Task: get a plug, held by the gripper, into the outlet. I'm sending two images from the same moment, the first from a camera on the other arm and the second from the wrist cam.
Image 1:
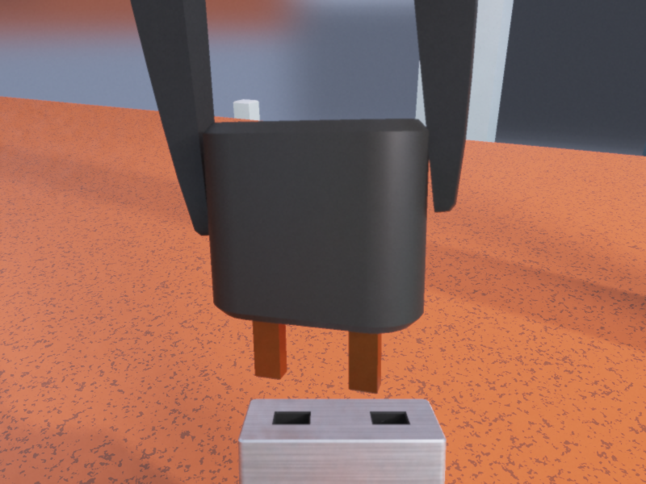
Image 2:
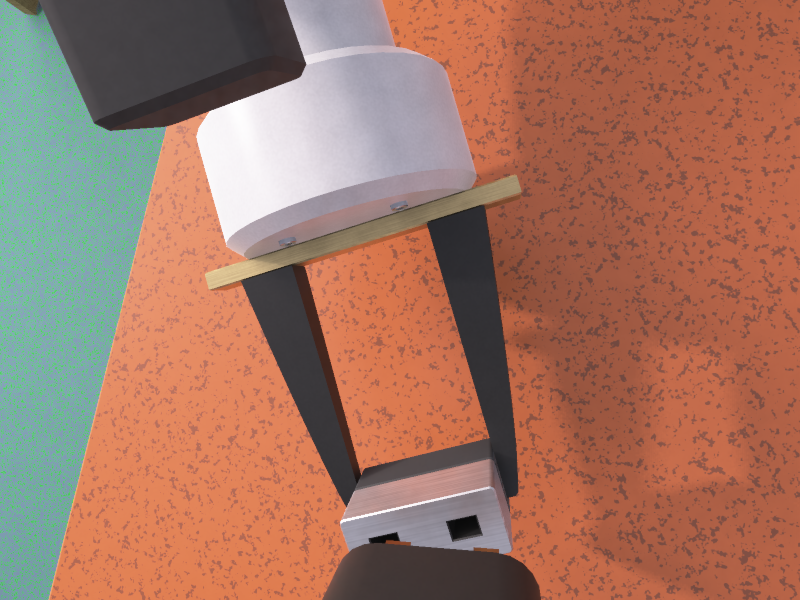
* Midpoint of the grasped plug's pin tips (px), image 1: (316, 381)
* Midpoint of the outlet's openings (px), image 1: (340, 417)
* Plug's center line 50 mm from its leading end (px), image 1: (312, 155)
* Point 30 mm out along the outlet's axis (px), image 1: (341, 288)
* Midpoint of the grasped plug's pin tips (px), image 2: (442, 551)
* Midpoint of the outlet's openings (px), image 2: (424, 537)
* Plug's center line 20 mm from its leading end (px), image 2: (434, 595)
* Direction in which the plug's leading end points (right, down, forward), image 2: [0.15, -0.09, 0.99]
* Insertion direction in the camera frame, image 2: [0.14, -0.17, 0.98]
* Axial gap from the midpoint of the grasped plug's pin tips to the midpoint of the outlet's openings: 8.4 mm
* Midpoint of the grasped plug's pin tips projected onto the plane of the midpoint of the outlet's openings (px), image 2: (444, 533)
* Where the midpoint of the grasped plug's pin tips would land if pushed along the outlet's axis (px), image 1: (316, 417)
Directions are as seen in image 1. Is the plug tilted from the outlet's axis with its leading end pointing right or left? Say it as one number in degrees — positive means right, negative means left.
1
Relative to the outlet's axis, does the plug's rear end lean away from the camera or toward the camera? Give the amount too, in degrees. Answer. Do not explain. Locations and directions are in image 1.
Toward, 4 deg
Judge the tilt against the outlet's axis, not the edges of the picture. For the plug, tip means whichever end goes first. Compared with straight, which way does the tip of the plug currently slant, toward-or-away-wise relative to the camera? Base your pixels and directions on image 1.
Away from the camera
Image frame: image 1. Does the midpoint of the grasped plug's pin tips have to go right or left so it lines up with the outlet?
Right
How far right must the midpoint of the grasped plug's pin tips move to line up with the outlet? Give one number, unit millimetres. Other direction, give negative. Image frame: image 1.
5.4
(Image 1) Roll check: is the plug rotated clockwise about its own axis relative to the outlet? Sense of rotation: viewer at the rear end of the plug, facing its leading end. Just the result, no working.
Yes
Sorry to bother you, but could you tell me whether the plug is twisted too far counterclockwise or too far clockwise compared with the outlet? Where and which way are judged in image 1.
Clockwise
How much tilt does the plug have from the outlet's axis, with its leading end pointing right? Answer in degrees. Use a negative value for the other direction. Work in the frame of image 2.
1
